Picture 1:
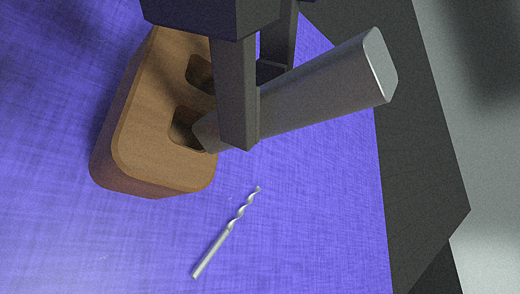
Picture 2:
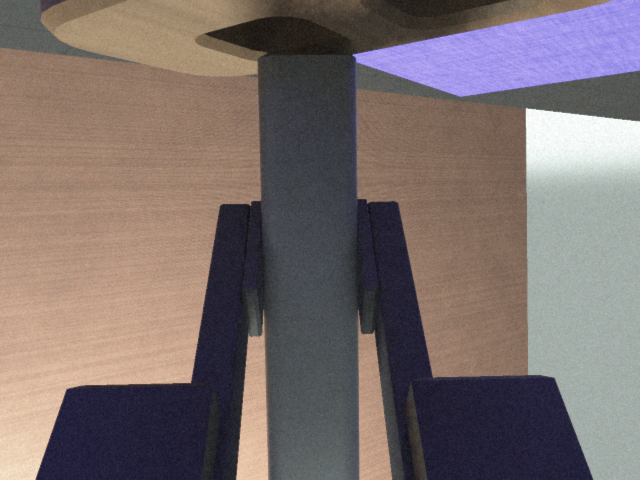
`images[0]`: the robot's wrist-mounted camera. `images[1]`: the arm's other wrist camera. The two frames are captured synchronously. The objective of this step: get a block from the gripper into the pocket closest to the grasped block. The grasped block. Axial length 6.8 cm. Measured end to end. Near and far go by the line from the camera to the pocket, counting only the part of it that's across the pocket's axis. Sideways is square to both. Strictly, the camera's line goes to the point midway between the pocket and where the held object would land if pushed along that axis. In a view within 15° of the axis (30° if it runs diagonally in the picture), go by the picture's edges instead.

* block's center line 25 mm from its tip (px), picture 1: (252, 116)
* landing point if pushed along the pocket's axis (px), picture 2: (306, 53)
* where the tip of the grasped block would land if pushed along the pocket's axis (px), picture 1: (209, 134)

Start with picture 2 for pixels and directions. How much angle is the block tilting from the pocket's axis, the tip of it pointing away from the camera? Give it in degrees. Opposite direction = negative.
-1.9
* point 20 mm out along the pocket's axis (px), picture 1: (221, 110)
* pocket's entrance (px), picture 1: (192, 127)
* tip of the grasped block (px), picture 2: (306, 64)

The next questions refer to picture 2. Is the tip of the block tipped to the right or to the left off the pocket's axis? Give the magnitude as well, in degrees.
right, 1.0 degrees

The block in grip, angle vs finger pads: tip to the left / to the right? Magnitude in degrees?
right, 0.1 degrees

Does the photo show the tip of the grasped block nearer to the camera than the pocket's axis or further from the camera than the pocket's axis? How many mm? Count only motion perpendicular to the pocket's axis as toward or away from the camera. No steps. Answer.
further, 6.2 mm

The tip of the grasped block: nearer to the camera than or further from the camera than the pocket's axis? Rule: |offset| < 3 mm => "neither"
further
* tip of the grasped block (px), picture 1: (211, 132)

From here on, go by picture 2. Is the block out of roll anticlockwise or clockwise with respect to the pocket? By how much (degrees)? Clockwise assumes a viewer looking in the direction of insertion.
clockwise, 34.4 degrees
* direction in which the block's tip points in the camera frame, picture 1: [-0.68, 0.18, 0.71]
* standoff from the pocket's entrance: 1.7 mm

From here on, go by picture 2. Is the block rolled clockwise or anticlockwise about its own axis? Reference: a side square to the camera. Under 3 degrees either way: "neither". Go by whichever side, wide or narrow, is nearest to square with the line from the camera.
neither
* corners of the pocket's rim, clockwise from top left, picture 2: (192, 40), (285, 15), (351, 44), (265, 62)
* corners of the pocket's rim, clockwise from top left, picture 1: (178, 100), (213, 117), (206, 152), (168, 137)
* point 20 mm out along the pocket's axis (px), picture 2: (279, 182)

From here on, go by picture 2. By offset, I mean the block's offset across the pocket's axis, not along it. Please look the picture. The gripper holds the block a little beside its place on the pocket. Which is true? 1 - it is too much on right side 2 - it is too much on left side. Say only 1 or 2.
1

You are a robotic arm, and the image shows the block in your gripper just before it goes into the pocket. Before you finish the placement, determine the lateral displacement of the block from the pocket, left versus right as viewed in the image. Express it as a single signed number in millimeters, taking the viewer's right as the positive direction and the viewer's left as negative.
+4.7 mm
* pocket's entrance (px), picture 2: (274, 42)
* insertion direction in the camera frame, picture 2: [-0.03, -1.00, -0.07]
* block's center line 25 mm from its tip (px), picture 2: (309, 225)

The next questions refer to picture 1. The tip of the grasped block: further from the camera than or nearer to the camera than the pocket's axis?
further
